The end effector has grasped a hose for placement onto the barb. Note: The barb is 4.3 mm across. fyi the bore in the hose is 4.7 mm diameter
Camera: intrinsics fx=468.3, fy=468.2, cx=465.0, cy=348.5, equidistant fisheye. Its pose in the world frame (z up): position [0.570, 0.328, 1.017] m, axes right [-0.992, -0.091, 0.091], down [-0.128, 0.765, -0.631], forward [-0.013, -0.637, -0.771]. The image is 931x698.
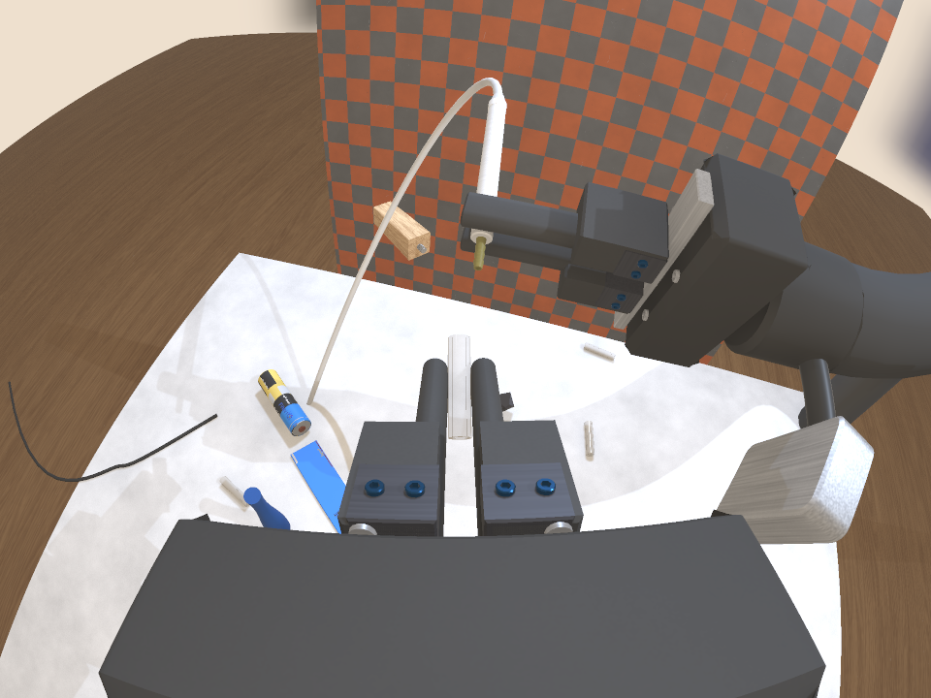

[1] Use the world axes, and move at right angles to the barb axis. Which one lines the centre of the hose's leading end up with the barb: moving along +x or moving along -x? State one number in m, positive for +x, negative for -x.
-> -0.0037
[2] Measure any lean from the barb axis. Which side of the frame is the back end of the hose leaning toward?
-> Right
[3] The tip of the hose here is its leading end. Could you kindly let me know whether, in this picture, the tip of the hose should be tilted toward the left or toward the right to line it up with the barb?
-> The tip should be tilted toward the right.
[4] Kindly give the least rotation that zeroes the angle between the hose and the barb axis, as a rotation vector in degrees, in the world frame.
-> [2, -2, -7]
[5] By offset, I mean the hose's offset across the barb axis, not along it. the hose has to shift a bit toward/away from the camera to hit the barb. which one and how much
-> away, 7.0 mm
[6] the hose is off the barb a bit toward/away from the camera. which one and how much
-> toward, 7.0 mm
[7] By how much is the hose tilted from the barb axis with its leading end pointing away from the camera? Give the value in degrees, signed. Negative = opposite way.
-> -2.3
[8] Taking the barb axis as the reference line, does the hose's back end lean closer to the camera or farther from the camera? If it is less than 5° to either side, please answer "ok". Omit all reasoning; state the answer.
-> ok
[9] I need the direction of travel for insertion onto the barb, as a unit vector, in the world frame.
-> [0.00, -0.95, 0.31]
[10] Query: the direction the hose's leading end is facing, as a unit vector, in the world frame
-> [0.13, -0.93, 0.35]
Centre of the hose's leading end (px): (459, 337)
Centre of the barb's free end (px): (477, 268)
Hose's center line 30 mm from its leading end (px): (459, 423)
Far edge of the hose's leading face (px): (458, 341)
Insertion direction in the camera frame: [0.11, -0.92, 0.37]
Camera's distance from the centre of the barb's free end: 18.4 cm
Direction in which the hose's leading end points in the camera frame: [-0.01, -0.95, 0.32]
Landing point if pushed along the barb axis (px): (469, 257)
